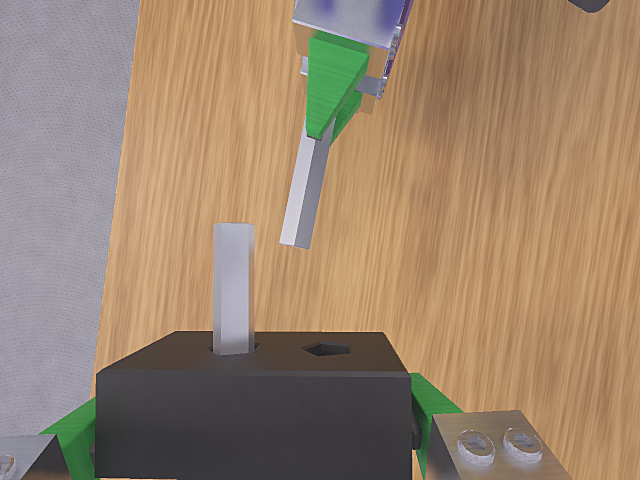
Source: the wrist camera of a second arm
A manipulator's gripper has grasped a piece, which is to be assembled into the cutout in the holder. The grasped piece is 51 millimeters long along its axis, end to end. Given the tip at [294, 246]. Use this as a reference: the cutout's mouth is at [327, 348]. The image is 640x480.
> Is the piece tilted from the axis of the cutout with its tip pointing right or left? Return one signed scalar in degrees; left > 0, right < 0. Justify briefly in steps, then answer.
Tip at [294, 246]
30 mm back along its center line: [311, 164]
If it were straight, that would be at [294, 162]
The difference has a component of 16.8 px right
At about 2.81 px/mm, that's 16.8 / 2.81 = 6.0 mm
Its tail end leans asin(6.0 / 30) = 12° that way, so its tip points left
=> 12

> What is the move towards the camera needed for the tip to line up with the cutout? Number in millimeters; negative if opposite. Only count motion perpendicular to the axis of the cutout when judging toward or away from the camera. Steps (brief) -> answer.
Tip at [294, 246], cutout at [327, 348]
Gap along the axis ≈ 26.3 mm
Pushed straight in, it lands at [294, 322]
Its miss has a component of 25.9 px away from the camera
Scale that way ≈ 0.79 px/mm
Offset = 25.9 / 0.79 = 32.8 mm
=> 32.8

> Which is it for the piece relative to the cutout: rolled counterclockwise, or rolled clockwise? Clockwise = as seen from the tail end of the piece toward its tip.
counterclockwise

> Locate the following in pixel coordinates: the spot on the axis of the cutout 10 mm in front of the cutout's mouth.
[327, 309]
